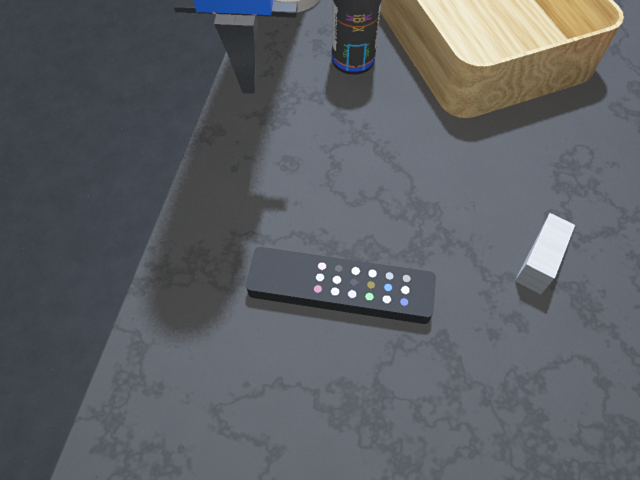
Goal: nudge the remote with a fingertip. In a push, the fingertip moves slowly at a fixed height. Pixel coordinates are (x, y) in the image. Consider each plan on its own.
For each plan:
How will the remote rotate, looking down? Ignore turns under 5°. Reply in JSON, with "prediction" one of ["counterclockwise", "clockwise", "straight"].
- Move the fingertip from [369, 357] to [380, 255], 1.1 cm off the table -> {"prediction": "counterclockwise"}
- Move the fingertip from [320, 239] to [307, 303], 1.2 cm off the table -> {"prediction": "counterclockwise"}
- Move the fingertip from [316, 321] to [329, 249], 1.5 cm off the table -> {"prediction": "clockwise"}
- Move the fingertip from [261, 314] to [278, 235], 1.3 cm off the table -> {"prediction": "clockwise"}
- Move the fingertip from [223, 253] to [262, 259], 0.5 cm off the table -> {"prediction": "straight"}
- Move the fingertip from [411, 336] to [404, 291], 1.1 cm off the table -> {"prediction": "counterclockwise"}
